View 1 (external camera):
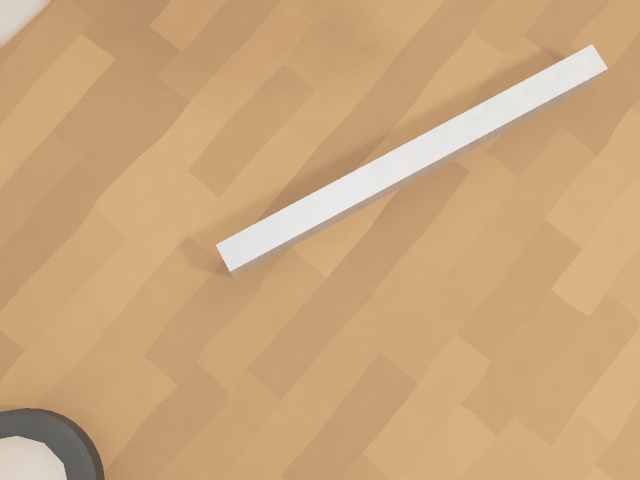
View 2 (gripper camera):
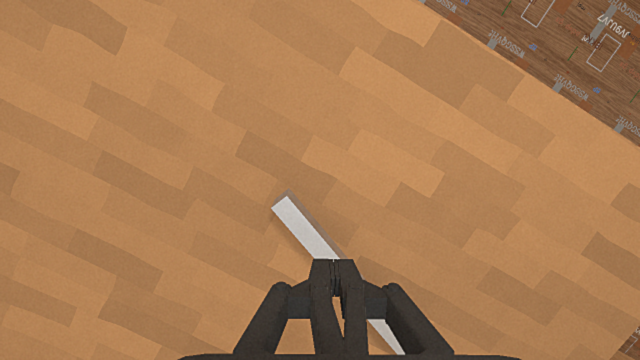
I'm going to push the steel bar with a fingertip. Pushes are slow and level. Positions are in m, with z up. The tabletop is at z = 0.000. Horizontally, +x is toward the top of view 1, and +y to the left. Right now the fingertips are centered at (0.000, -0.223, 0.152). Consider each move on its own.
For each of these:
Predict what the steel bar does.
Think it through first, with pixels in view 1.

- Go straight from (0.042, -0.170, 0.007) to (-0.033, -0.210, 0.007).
Center of mass: (412, 161)
Path: (500, 65) to (572, 182)
Looking along the push, its line passes 0.079 m left of the center of mass.
Pushing on the left turns it clockwise.
Answer: It slides, and turns clockwise by about 30° (seen from above).

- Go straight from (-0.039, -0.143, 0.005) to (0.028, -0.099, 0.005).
Center of mass: (412, 161)
Path: (459, 192) to (385, 86)
Looking along the push, its line passes 0.015 m right of the center of mass.
Pushing on the right turns it counterclockwise.
Answer: It slides, and turns counterclockwise by about 35° (seen from above).

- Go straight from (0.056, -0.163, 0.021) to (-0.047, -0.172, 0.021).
Center of mass: (412, 161)
Path: (493, 34) to (515, 200)
Looking along the push, its line passes 0.056 m left of the center of mass.
Pushing on the left turns it clockwise.
Answer: It slides, and turns clockwise by about 30° (seen from above).

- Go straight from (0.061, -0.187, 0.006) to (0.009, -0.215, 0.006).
Center of mass: (412, 161)
Path: (525, 36) to (575, 115)
Looking along the push, its line passes 0.103 m left of the center of mass.
Pushing on the left turns it clockwise.
Answer: It slides, and turns clockwise by about 15° (seen from above).

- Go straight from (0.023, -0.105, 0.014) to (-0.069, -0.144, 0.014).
Center of mass: (412, 161)
Path: (397, 89) to (465, 239)
Looking along the push, its line passes 0.009 m left of the center of mass.
Pushing on the left turns it clockwise.
Answer: It slides, and turns clockwise by about 30° (seen from above).

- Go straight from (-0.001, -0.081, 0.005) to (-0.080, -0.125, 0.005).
Center of mass: (412, 161)
Path: (357, 131) to (431, 259)
Looking along the push, its line passes 0.018 m right of the center of mass.
Pushing on the right turns it counterclockwise.
Answer: It slides, and turns counterclockwise by about 35° (seen from above).
